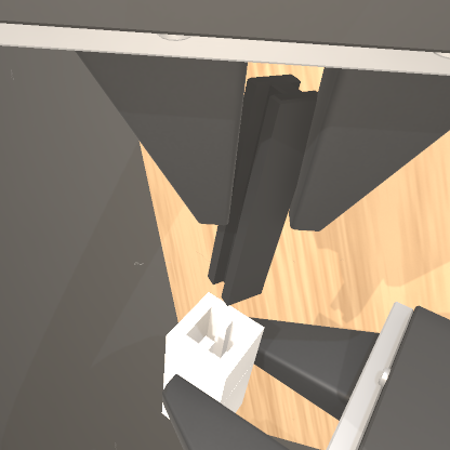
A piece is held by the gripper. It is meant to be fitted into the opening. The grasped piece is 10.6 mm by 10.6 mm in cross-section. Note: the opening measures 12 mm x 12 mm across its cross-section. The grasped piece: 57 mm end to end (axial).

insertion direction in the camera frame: [-0.10, 0.78, 0.61]

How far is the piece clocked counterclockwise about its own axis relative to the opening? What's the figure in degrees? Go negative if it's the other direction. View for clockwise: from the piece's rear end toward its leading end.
-25
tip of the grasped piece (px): (233, 286)

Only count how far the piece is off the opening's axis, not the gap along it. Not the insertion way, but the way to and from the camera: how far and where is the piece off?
6.1 mm too far from the camera

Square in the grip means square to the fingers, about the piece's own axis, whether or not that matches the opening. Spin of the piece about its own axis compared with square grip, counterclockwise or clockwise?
counterclockwise
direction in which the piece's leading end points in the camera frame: [-0.14, 0.78, 0.61]

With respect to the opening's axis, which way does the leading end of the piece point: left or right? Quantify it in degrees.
left, 2°

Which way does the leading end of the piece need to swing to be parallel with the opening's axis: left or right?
right
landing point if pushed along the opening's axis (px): (228, 314)
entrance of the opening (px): (216, 330)

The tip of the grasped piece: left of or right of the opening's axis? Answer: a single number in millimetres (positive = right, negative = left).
2.4

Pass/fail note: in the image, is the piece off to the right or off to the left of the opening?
Off to the right
